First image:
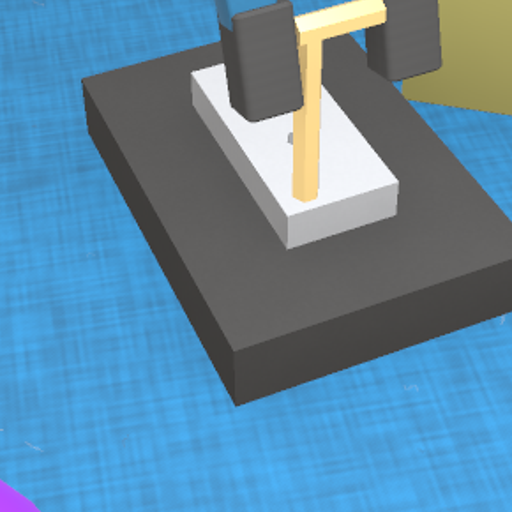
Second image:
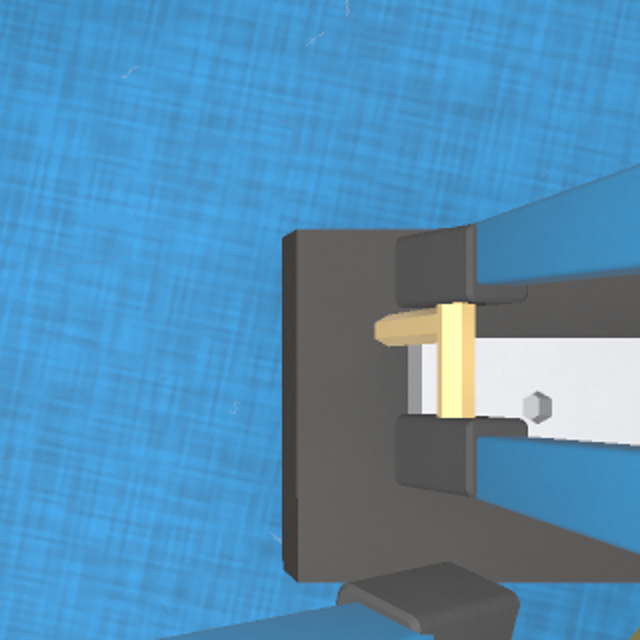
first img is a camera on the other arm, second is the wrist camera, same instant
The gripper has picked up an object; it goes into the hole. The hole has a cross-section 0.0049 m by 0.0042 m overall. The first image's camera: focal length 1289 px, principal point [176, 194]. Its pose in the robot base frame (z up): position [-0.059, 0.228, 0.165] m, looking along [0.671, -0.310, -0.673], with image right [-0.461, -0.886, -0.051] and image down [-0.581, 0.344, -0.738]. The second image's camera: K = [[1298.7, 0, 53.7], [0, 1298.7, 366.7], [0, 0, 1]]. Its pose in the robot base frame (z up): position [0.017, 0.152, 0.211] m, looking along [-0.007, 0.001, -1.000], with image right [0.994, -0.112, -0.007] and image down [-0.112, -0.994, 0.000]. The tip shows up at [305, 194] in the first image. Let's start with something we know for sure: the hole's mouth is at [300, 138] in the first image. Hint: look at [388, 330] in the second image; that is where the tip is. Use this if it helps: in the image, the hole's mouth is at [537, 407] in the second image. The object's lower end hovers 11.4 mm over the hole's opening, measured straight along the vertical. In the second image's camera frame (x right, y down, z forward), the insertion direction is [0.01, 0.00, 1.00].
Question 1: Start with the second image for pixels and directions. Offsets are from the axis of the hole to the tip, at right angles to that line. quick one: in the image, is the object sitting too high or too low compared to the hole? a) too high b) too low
a
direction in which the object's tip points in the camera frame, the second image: [0.00, 0.00, 1.00]
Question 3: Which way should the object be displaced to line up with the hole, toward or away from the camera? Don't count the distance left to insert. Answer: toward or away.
away
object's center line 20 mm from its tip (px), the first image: [307, 88]
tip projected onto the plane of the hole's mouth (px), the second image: [368, 333]
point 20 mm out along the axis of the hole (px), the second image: [594, 412]
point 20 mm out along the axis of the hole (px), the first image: [301, 42]
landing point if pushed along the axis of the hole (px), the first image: [304, 248]
